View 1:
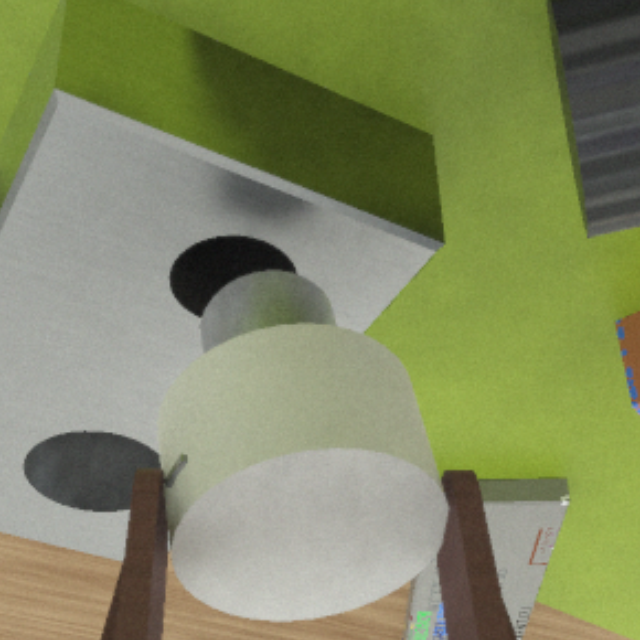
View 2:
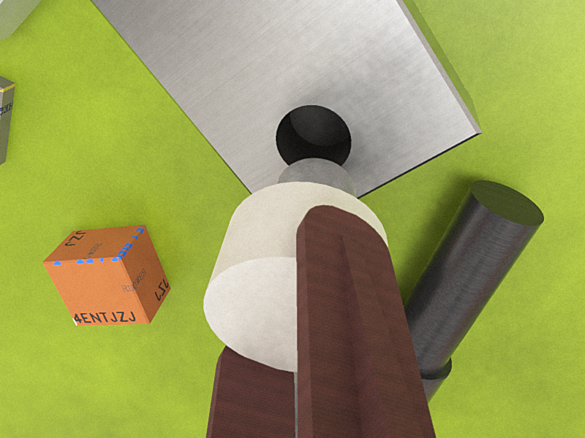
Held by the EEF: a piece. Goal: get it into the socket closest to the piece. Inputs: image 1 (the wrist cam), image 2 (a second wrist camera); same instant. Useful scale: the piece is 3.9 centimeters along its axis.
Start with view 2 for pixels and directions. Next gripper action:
Swing the piece's rear end 5° to the left and 9° nearer to the camera, pivoting on its tip. Shift the piece 4.5 mm to the left and 5.6 mm nearer to the camera. Then slide it straight in.
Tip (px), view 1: [265, 320]
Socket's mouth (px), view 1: [233, 282]
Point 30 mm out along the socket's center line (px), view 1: [231, 446]
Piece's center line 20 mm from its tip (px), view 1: [287, 424]
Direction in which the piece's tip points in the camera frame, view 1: [-0.14, -0.78, 0.62]
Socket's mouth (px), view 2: [313, 141]
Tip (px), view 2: [316, 188]
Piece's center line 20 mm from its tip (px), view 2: [306, 247]
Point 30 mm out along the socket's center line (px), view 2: [291, 200]
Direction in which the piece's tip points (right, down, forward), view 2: [0.14, -0.66, 0.74]
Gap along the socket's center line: 12.2 mm
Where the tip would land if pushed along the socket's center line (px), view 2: [323, 166]
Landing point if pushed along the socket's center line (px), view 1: [265, 256]

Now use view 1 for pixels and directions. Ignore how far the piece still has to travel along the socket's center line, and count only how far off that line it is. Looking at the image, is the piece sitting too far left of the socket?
No

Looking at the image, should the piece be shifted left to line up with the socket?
Yes

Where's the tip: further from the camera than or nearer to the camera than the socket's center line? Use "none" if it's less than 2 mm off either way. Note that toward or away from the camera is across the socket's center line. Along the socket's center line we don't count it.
Nearer

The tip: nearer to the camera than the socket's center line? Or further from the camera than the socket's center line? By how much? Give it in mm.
5.5 mm nearer
